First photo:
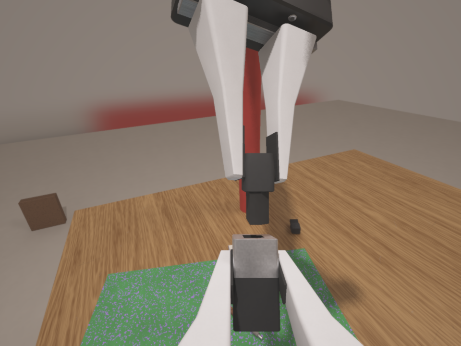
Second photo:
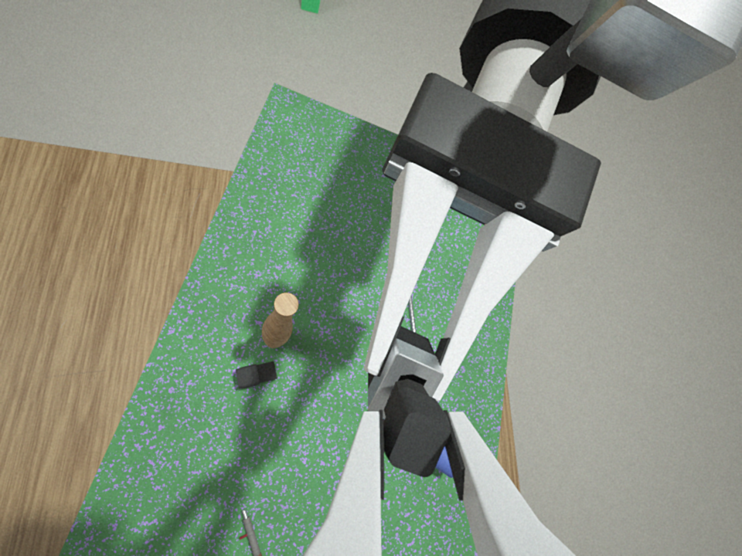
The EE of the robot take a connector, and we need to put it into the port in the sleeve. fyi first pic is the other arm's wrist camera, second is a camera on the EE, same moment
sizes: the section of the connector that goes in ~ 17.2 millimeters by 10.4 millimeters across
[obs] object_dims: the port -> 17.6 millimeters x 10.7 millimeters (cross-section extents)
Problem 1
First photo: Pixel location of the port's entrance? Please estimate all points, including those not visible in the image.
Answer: (253, 236)

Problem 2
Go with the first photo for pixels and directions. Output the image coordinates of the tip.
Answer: (257, 221)

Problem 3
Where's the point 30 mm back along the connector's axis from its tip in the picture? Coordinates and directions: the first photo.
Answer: (256, 166)

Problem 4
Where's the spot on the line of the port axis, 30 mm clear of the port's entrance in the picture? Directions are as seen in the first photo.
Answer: (252, 180)

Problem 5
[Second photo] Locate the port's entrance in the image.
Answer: (405, 393)

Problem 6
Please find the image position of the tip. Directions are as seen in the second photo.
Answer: (401, 400)

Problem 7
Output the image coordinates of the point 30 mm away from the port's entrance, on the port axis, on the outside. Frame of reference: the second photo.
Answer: (413, 435)

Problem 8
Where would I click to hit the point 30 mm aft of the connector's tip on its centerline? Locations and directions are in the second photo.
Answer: (416, 435)

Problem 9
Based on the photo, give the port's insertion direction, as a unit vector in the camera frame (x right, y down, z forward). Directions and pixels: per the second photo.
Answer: [0.00, -0.20, 0.98]

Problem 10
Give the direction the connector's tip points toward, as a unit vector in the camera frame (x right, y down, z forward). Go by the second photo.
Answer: [-0.07, -0.07, 0.99]

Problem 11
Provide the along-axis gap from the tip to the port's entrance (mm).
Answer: 7.7 mm

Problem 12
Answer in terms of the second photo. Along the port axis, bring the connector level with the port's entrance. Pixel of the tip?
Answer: (400, 390)

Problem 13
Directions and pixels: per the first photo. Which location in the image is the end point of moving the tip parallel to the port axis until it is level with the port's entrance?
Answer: (257, 236)

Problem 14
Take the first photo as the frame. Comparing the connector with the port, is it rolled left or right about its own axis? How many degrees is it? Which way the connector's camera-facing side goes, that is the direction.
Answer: Right, 2 deg

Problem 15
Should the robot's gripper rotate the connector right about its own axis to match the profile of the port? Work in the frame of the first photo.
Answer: No

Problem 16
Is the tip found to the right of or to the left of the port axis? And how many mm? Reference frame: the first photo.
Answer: Right, 2.5 mm

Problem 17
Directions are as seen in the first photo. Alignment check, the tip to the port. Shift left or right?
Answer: Left

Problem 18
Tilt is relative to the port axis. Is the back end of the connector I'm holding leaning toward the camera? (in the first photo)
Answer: Yes.
